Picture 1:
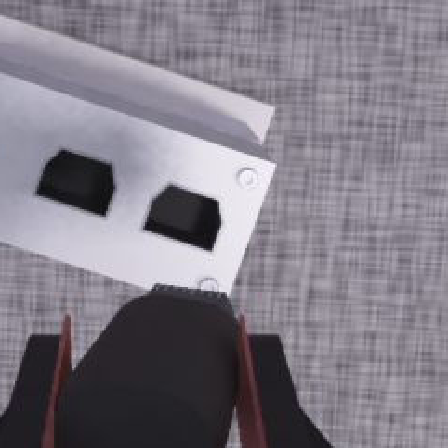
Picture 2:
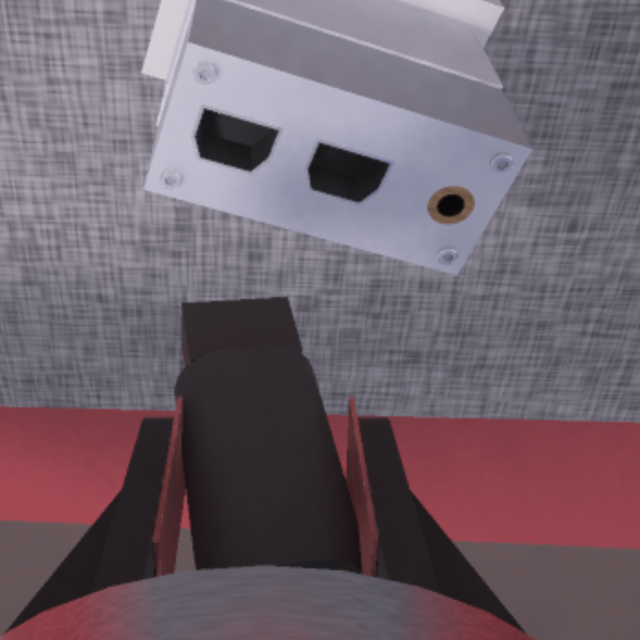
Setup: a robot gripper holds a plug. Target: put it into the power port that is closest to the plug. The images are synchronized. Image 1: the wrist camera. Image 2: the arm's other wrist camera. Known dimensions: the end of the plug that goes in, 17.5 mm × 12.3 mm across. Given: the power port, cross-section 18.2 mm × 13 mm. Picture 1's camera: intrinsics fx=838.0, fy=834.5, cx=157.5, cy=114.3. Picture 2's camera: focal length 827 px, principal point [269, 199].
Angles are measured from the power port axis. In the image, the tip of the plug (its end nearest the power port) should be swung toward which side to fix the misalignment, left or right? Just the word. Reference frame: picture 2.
right

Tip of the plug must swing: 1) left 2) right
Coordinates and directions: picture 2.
2

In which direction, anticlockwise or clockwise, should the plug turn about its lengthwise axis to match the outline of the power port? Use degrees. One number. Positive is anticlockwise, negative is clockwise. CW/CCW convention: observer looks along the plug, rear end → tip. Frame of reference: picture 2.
-14

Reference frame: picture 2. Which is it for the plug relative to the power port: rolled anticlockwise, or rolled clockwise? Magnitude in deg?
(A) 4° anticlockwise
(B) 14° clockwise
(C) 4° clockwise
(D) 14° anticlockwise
D

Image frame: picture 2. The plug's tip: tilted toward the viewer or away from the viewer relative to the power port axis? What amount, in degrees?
Toward, 3°

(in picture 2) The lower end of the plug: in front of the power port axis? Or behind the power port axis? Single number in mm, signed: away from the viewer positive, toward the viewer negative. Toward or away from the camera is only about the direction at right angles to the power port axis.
-2.5

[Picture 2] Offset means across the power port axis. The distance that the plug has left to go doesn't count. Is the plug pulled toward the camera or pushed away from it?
pulled
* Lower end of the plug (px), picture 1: [187, 322]
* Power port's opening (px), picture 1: [185, 216]
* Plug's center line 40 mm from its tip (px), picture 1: [141, 421]
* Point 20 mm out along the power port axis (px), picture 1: [189, 238]
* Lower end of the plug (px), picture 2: [232, 325]
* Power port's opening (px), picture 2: [233, 142]
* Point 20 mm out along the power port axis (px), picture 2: [230, 189]
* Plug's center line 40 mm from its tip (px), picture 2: [277, 547]
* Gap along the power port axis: 64.9 mm
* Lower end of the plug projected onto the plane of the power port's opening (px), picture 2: [242, 133]
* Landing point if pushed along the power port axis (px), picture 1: [177, 225]

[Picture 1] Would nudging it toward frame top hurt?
No
